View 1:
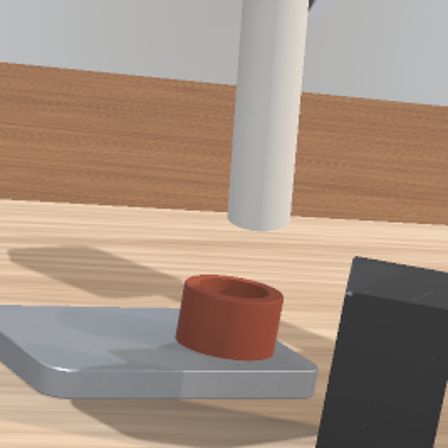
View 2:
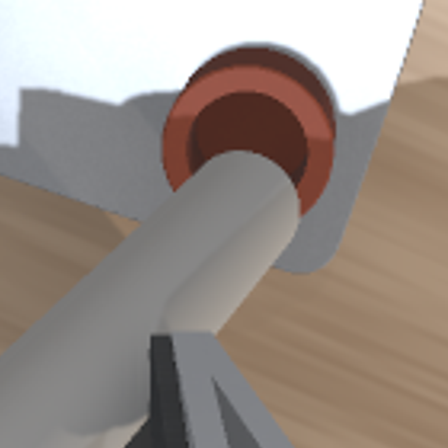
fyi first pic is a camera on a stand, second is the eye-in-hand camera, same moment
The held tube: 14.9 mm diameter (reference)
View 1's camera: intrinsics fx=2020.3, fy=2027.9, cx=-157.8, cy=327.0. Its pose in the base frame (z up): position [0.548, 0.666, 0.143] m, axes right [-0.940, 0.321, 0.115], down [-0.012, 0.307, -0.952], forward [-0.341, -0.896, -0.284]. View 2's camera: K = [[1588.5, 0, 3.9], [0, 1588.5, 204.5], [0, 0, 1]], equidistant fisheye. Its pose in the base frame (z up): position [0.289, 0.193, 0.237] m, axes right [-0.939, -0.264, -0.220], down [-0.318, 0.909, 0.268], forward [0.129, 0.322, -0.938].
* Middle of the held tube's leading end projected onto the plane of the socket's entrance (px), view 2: (254, 170)
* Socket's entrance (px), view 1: (234, 288)
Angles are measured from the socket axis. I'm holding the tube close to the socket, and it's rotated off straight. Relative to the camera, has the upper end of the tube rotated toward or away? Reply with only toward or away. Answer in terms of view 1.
toward
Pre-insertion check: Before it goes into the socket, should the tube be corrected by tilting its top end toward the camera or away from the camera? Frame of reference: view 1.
Its top end should be tilted 13° away from the camera.
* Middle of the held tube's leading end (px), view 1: (258, 218)
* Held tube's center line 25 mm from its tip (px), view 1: (266, 122)
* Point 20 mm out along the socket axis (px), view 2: (235, 188)
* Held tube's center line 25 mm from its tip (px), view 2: (178, 277)
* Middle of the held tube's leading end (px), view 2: (244, 206)
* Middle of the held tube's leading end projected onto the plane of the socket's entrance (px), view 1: (245, 290)
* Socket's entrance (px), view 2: (246, 151)
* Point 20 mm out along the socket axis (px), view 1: (248, 209)
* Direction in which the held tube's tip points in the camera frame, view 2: [0.43, -0.33, 0.84]
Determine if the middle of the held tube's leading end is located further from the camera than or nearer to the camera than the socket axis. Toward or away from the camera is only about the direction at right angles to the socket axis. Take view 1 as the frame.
Nearer
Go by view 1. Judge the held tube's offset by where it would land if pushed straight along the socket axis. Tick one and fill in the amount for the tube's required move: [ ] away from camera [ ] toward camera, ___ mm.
Away from camera, 1.0 mm
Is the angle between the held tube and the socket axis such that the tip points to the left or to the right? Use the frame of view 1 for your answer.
Right
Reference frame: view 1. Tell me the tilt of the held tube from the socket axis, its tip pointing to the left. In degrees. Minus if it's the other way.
-5
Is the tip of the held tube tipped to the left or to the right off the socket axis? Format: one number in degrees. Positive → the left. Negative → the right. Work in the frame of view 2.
-13
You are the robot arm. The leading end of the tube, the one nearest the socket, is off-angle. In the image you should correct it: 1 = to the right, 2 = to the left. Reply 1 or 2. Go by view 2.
2
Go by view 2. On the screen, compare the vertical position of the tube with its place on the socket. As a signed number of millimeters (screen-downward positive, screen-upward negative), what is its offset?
+2.7 mm
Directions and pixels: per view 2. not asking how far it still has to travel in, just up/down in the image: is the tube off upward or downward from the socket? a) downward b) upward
a
